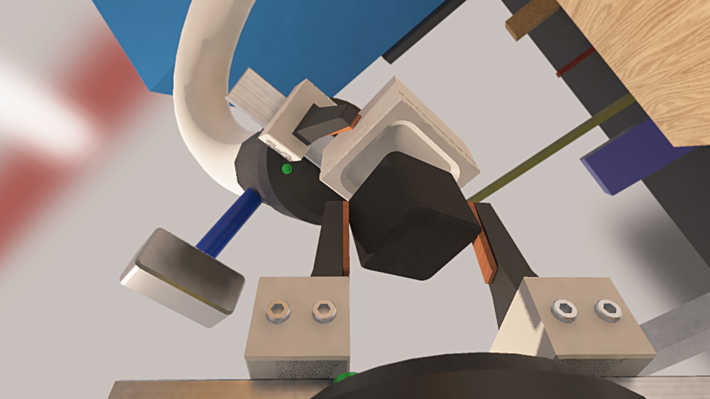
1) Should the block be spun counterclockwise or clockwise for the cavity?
Clockwise
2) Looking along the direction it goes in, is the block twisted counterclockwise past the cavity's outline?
Yes.
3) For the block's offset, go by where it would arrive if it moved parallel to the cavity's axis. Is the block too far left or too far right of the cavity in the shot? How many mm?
Left, 1.2 mm
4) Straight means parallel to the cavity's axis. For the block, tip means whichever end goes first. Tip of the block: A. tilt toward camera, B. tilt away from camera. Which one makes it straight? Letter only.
B
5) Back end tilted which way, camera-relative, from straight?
Away from the camera.
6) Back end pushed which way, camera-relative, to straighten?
Toward the camera.
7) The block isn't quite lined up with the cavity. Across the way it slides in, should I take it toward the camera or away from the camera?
away
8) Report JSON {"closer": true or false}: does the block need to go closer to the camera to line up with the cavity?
{"closer": false}
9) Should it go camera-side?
No.
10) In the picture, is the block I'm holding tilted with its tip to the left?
Yes
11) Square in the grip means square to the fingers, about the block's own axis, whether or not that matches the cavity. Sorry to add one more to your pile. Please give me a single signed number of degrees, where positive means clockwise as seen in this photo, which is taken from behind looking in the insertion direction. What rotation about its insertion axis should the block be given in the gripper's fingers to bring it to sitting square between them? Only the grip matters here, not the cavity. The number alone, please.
-32.0
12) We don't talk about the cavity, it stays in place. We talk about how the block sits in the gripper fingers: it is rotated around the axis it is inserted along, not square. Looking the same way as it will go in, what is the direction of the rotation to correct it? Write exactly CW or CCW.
CCW
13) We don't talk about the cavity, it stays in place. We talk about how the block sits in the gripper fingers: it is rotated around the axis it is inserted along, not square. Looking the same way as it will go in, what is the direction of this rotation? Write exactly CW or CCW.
CW
